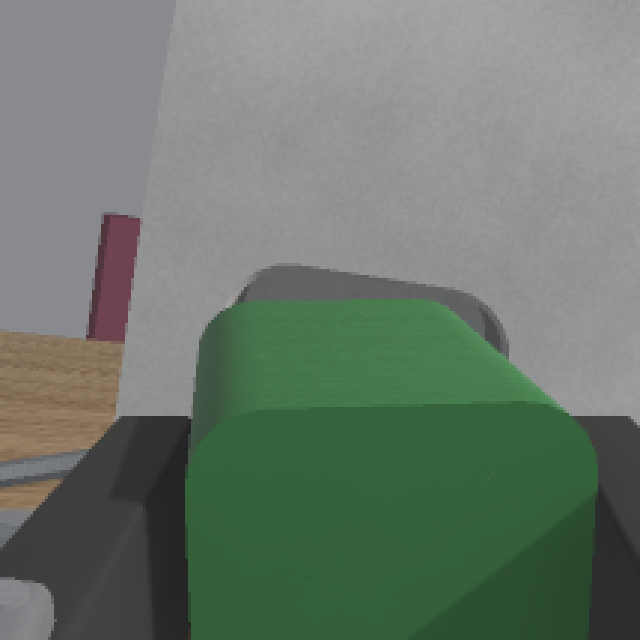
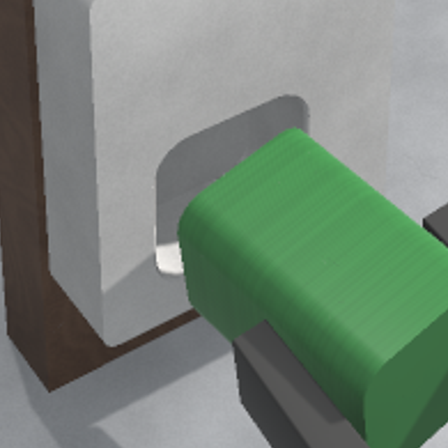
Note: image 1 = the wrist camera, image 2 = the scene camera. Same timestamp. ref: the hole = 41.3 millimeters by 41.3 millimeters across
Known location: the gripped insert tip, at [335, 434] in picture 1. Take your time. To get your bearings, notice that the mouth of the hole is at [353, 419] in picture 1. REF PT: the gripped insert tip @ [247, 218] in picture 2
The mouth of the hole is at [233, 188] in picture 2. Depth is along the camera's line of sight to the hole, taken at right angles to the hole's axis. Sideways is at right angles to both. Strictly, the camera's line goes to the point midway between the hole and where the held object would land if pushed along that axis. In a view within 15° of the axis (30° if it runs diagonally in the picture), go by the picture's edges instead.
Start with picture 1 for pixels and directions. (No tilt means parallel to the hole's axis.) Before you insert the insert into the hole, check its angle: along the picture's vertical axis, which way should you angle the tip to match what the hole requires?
Down
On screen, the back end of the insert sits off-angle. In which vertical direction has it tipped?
Down
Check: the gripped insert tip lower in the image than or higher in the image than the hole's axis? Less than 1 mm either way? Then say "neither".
neither
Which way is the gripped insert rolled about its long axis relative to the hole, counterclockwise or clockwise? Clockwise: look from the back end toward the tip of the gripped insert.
counterclockwise
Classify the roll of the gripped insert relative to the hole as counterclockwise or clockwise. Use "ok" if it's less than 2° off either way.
counterclockwise
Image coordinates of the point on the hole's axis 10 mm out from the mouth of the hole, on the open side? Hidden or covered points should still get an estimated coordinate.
[353, 433]
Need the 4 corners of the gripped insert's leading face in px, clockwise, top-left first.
[196, 301], [471, 297], [465, 554], [204, 564]
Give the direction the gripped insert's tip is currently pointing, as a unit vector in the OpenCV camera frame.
[-0.13, -0.12, 0.99]
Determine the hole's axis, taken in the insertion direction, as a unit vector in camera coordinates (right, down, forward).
[-0.01, -0.06, 1.00]
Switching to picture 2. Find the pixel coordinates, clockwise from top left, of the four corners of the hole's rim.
[155, 153], [307, 86], [303, 220], [159, 291]
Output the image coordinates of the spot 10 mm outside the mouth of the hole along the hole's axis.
[257, 213]
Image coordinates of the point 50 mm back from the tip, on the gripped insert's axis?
[400, 352]
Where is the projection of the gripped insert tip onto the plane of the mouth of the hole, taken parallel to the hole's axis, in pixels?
[224, 194]
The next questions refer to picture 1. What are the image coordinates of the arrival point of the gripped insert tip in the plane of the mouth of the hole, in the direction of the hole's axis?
[337, 420]
